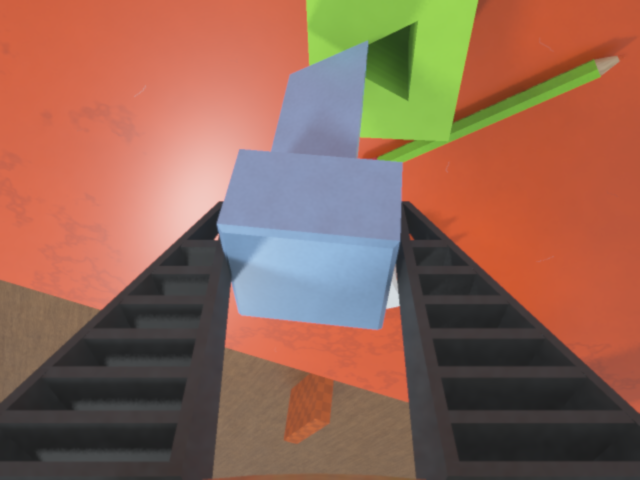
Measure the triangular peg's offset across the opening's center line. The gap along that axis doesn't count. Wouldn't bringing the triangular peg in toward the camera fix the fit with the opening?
Yes
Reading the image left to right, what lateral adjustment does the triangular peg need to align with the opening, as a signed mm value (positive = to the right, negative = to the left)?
+12.1 mm
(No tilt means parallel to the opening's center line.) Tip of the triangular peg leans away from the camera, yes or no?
No
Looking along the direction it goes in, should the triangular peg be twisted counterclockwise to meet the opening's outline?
Yes.
